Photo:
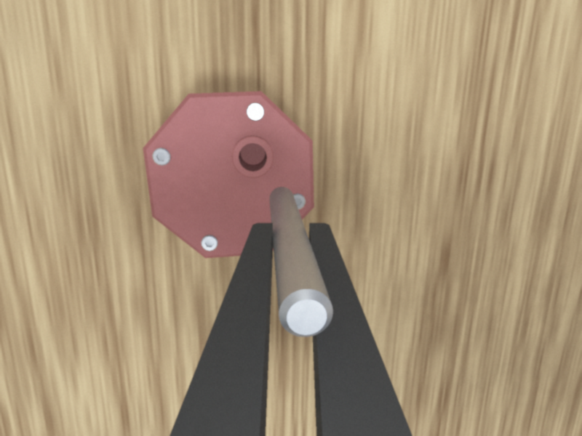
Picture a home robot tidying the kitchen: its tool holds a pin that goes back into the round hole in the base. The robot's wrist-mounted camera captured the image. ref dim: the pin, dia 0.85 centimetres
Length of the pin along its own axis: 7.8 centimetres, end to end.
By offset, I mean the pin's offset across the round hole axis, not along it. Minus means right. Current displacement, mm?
-9.7 mm
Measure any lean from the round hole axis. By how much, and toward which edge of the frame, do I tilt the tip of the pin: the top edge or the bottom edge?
2.1° toward the bottom edge
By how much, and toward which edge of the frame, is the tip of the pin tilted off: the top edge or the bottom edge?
2.1° toward the top edge
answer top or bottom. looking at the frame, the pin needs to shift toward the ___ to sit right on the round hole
top
